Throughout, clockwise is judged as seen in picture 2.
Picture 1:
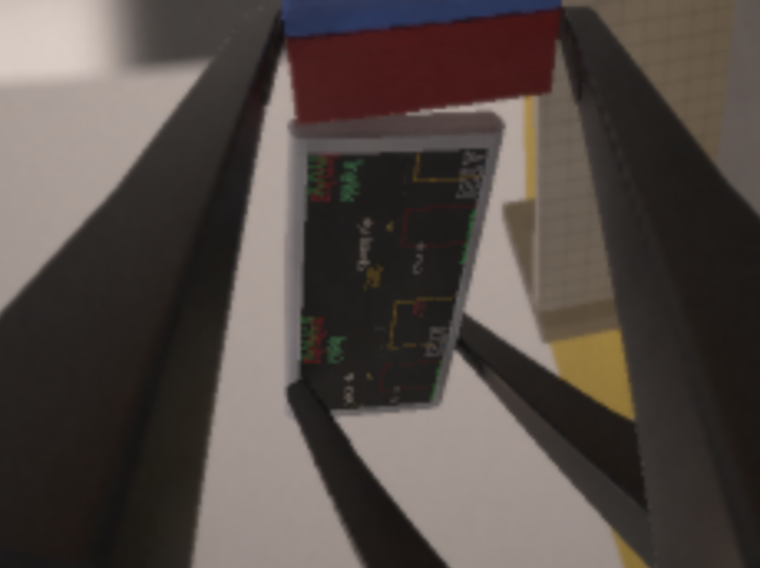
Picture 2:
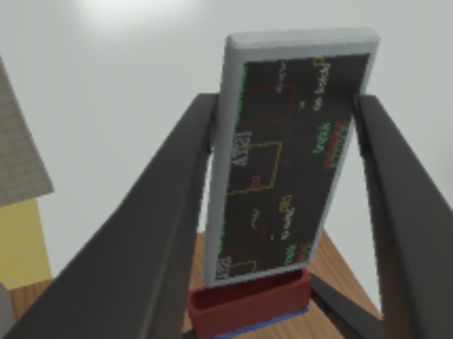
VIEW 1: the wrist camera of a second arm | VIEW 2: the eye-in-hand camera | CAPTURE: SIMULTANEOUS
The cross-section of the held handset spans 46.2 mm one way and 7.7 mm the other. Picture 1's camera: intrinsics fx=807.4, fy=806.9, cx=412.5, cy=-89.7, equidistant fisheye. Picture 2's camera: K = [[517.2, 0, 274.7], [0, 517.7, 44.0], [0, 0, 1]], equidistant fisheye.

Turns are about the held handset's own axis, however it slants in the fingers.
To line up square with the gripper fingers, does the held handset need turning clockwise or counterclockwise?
clockwise
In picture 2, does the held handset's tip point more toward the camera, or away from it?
away
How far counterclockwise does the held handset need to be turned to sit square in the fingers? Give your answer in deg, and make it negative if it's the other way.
-23
